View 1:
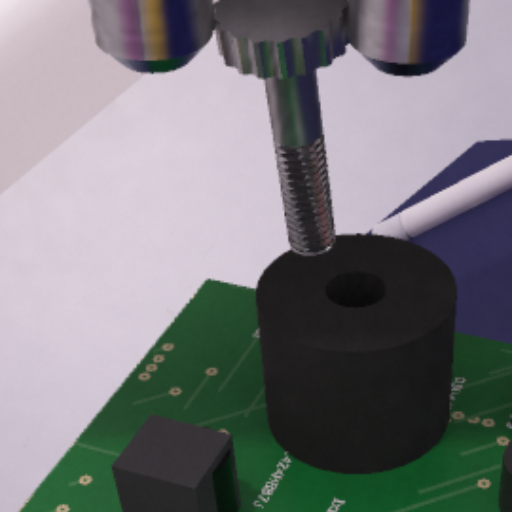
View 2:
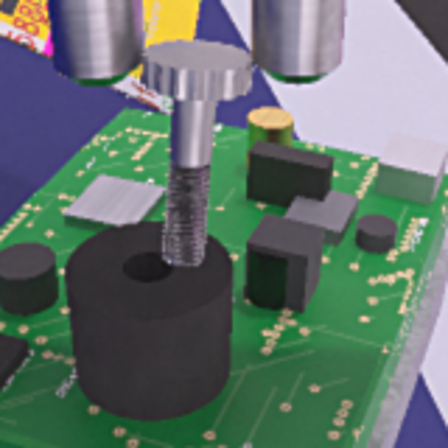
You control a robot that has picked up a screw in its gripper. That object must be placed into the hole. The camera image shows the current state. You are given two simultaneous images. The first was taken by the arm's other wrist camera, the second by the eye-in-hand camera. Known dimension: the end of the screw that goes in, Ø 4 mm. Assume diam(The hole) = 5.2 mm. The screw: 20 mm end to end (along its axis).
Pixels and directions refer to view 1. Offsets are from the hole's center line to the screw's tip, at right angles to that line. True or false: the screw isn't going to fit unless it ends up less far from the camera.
True
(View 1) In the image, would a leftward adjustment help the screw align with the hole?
No
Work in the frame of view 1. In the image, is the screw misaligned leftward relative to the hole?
Yes
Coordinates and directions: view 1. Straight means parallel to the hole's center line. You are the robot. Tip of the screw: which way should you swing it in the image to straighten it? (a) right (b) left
b
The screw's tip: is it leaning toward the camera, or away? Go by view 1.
away
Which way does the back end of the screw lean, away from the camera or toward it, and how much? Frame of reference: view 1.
Toward the camera, 6 degrees.
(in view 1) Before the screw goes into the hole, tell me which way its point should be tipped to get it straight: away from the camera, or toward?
Toward
